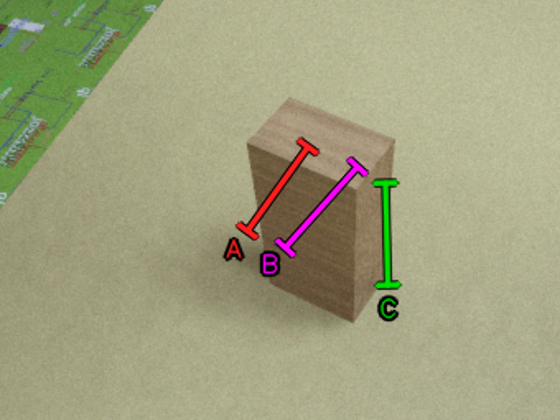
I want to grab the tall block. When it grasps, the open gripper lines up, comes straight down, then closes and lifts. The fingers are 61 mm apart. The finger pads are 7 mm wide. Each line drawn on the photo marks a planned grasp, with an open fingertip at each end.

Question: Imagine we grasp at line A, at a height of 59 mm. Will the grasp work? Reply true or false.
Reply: true
